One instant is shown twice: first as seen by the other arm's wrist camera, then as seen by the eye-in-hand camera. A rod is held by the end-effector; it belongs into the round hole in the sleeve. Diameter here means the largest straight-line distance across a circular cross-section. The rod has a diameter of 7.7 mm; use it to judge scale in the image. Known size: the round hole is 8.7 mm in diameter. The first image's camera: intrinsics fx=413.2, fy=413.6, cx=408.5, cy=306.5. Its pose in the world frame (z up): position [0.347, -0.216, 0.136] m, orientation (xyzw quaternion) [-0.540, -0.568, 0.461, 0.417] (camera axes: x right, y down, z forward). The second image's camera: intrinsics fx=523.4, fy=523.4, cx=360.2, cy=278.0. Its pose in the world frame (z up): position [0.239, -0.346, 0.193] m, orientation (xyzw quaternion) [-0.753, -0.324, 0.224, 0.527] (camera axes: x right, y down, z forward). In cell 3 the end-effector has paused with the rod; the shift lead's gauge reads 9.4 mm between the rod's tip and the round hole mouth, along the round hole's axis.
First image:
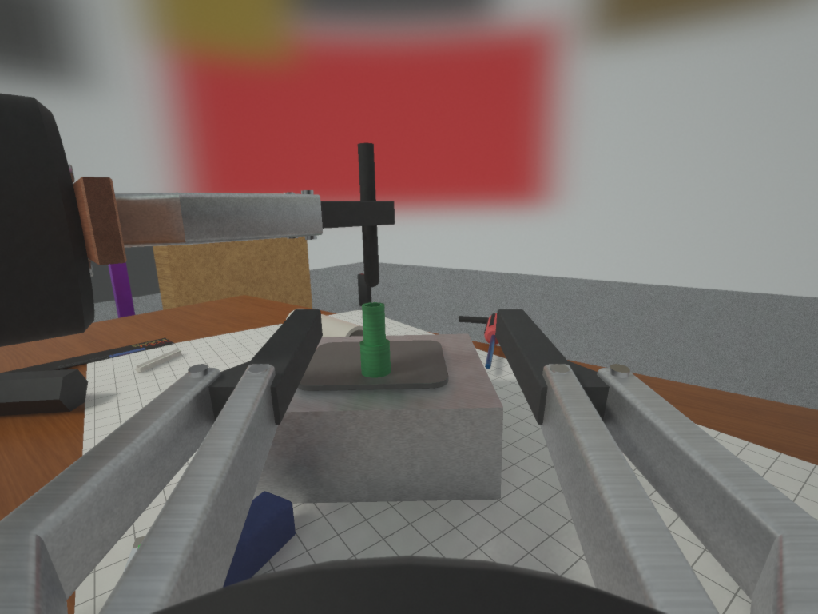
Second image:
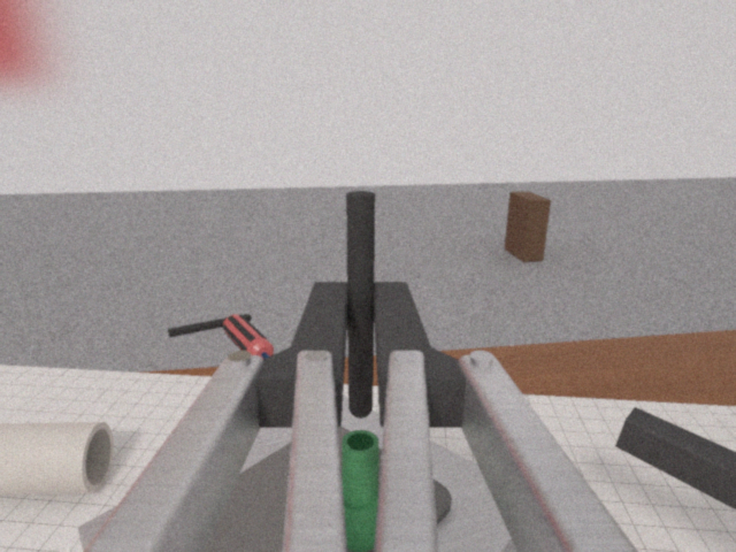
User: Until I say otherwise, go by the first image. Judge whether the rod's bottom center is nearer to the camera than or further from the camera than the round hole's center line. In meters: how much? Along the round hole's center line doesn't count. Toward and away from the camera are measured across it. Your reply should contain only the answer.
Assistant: 0.0000 m
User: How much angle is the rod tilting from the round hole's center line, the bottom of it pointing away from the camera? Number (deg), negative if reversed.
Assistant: 0
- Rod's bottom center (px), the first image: (372, 287)
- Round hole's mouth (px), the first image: (373, 304)
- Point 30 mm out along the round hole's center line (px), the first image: (370, 246)
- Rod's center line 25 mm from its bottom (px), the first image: (370, 237)
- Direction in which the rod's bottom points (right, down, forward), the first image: [0.03, 0.97, 0.22]
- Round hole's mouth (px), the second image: (360, 441)
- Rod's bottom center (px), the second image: (360, 415)
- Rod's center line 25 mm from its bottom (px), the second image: (360, 343)
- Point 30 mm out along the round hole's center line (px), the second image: (360, 356)
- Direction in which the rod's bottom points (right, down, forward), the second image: [0.00, 0.94, 0.34]
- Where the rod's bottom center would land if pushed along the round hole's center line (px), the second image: (360, 441)
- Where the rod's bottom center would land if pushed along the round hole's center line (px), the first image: (373, 304)
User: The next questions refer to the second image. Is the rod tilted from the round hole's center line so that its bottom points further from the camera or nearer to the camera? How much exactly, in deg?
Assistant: 0 degrees
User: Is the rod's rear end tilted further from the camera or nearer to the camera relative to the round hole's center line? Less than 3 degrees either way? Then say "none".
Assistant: none
